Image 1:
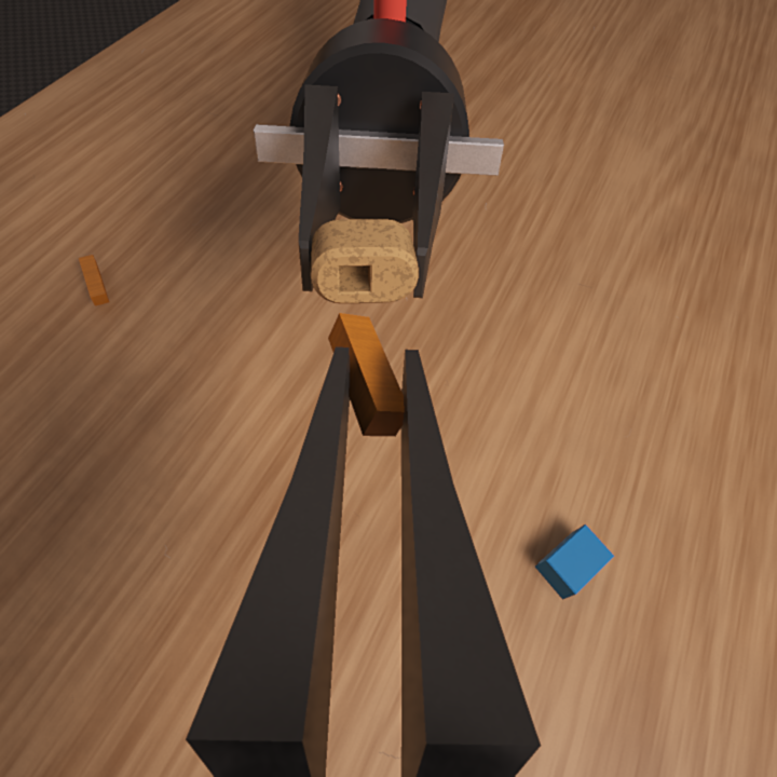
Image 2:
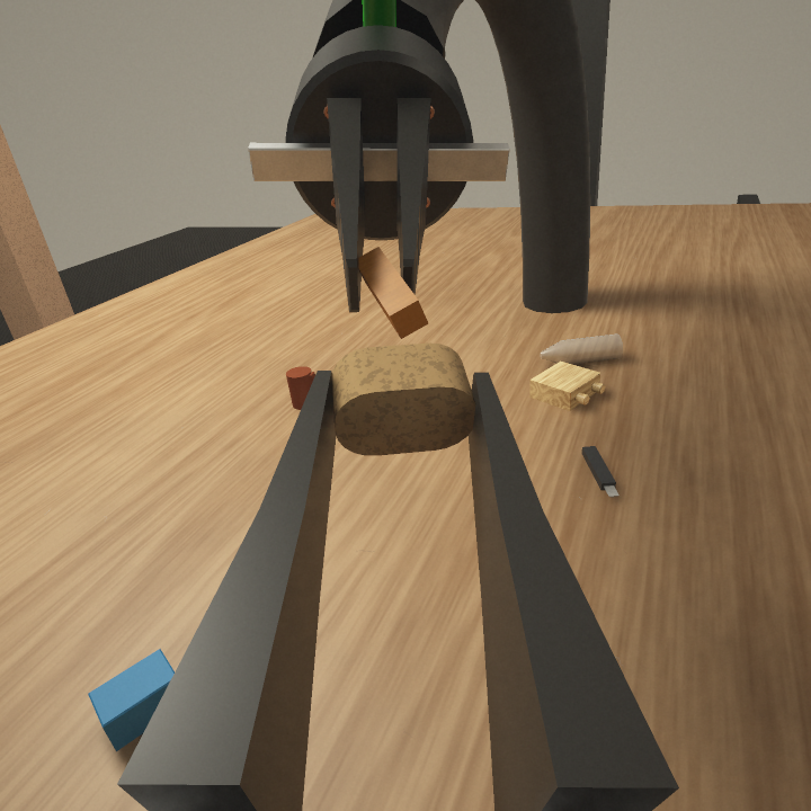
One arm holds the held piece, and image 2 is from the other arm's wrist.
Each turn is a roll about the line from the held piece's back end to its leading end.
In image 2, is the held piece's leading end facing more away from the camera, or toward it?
Toward

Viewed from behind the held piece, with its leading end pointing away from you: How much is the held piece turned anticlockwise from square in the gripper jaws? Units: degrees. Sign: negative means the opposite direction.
-22
